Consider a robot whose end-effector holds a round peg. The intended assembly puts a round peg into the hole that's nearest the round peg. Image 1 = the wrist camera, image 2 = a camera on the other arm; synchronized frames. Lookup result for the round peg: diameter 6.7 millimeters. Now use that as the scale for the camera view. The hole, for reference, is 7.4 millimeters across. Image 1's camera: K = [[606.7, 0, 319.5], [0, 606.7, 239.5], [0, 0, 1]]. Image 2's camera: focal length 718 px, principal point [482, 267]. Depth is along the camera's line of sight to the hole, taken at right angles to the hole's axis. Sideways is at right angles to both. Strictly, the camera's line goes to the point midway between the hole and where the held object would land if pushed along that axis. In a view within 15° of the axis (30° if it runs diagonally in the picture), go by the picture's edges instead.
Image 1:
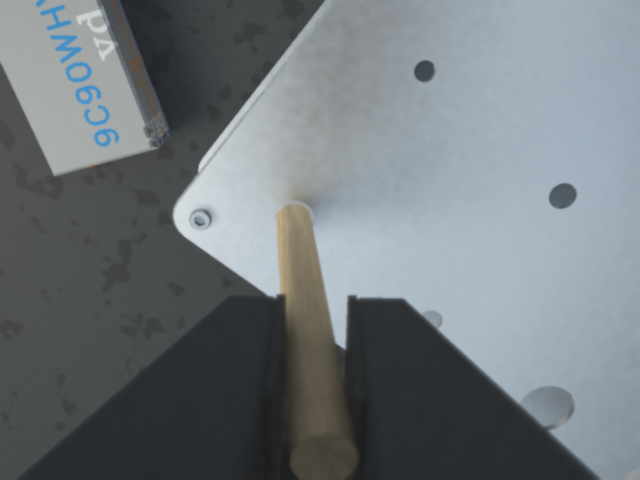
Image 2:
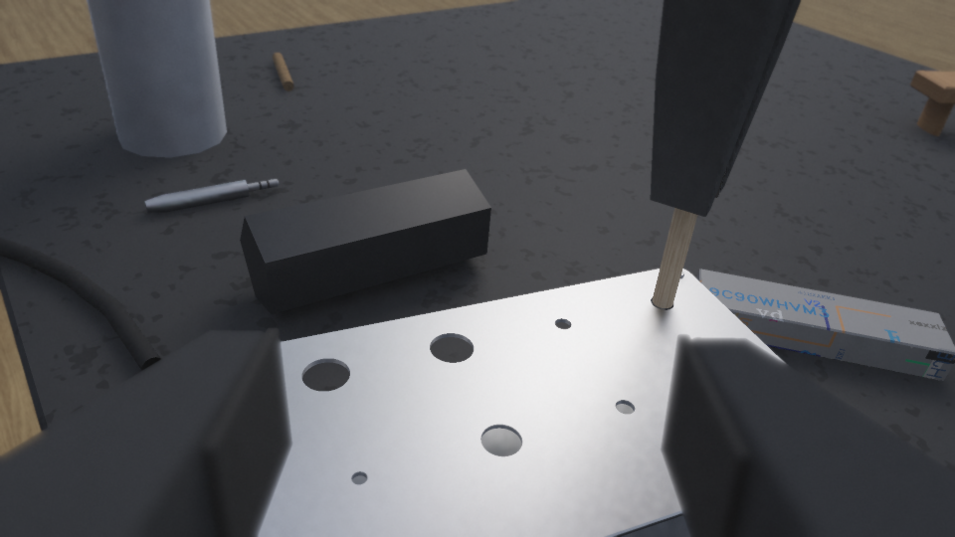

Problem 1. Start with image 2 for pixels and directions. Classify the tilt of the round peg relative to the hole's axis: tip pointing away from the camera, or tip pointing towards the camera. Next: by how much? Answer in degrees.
Away, 5°
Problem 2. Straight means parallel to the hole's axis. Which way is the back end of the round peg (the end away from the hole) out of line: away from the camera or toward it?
Toward it
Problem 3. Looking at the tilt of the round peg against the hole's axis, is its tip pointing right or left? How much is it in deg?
Right, 1°
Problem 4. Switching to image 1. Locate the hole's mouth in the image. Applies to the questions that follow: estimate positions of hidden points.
[294, 218]
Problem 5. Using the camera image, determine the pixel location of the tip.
[293, 219]
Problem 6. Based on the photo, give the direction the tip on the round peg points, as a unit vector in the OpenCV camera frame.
[-0.09, -0.41, 0.91]
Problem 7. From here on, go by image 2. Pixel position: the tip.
[662, 301]
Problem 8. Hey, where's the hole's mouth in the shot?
[662, 302]
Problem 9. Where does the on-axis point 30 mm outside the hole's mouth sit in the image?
[684, 222]
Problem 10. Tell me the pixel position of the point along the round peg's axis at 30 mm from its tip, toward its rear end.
[682, 224]
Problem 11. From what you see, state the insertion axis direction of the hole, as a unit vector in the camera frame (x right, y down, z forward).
[-0.07, 0.81, 0.58]
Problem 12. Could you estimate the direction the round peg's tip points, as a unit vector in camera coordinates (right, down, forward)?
[-0.03, 0.77, 0.64]
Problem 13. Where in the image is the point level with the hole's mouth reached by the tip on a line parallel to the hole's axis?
[662, 302]
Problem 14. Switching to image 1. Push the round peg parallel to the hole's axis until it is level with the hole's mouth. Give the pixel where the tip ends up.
[293, 219]
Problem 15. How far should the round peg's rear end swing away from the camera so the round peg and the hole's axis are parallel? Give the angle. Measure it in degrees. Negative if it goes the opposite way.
+1
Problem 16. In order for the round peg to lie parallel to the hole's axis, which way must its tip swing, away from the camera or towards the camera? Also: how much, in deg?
Towards, 1°
